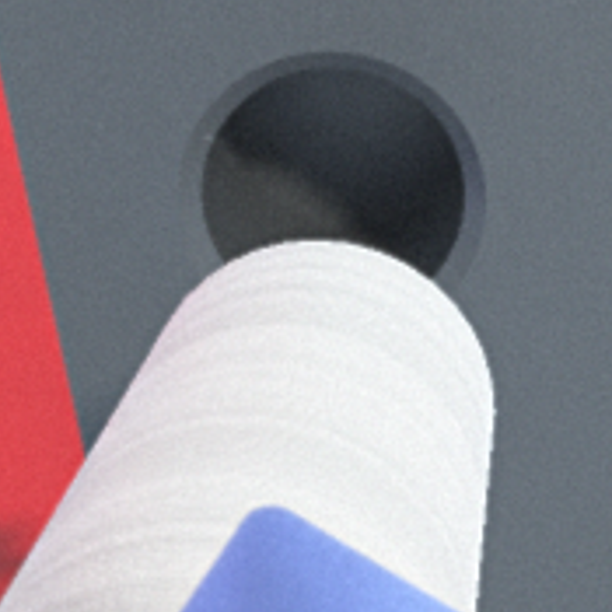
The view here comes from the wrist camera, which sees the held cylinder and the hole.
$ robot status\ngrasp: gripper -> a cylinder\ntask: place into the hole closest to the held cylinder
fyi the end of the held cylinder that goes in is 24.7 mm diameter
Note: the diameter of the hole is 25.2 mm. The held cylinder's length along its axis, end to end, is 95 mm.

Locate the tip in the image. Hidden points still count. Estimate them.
[320, 408]

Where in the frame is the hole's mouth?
[331, 202]

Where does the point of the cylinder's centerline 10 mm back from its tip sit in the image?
[300, 469]

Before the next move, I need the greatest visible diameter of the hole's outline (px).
267

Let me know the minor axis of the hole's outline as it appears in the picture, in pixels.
253

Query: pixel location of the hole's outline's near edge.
[360, 76]

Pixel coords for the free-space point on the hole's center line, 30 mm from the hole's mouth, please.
[300, 324]

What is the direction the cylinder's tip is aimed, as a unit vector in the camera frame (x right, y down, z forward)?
[0.04, -0.17, 0.99]

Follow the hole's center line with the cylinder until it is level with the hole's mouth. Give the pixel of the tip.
[361, 206]

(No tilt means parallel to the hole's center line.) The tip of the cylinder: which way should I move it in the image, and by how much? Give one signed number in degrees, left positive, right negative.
3°

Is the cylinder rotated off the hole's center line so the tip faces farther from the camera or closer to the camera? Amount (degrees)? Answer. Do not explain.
1 deg farther
